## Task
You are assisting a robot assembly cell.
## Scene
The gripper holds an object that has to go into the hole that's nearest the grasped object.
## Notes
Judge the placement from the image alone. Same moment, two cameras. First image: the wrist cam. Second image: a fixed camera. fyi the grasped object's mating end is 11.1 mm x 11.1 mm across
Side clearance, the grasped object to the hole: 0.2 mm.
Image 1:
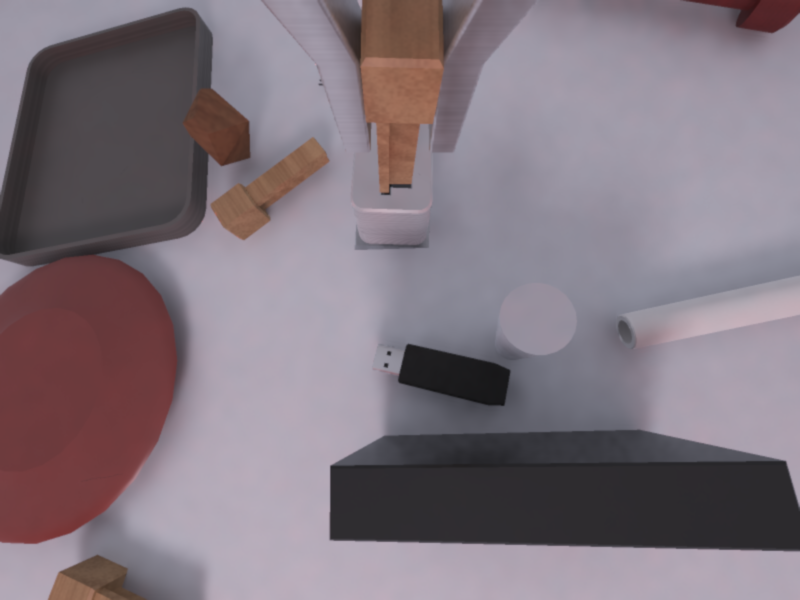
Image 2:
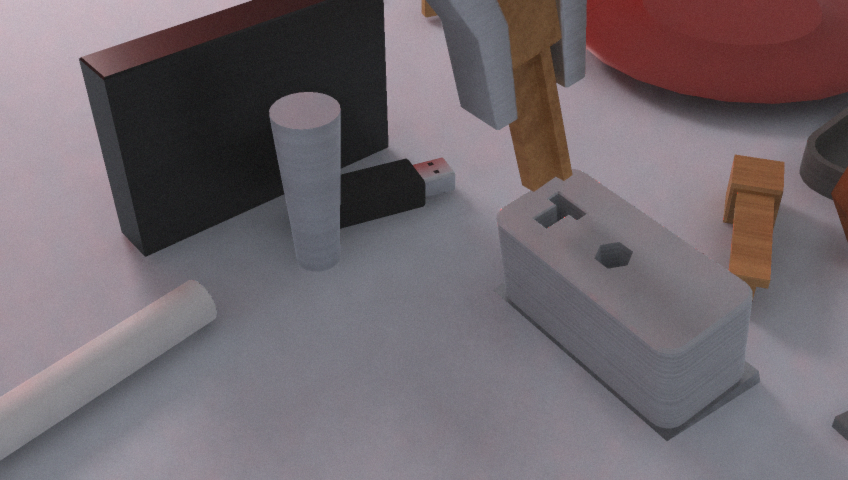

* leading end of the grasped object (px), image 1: (395, 178)
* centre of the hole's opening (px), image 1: (396, 181)
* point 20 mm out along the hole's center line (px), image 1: (396, 146)
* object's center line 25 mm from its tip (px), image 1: (397, 135)
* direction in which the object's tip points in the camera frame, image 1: [-0.03, 0.14, 0.99]
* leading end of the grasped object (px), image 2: (543, 179)
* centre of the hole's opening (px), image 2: (556, 212)
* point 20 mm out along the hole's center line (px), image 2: (552, 155)
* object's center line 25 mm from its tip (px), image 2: (527, 101)
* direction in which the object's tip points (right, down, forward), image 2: [0.23, 0.74, 0.63]
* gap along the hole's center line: 9 mm
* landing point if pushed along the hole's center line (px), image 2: (545, 204)
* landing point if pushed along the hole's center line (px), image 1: (395, 192)
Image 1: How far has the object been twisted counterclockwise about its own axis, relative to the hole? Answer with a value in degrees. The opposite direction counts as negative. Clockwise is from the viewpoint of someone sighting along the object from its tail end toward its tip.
2
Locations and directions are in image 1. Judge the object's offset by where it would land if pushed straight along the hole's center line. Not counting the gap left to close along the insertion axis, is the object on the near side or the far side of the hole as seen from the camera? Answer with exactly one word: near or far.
near
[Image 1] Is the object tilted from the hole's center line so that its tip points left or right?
left
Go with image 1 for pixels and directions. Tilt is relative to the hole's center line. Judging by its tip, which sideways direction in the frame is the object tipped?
Left
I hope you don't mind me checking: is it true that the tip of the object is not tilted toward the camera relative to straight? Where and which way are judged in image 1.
Yes
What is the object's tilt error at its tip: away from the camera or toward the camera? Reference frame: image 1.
The tip is off by 6° away from the camera.
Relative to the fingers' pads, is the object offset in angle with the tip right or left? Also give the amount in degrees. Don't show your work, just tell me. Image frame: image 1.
left, 2°
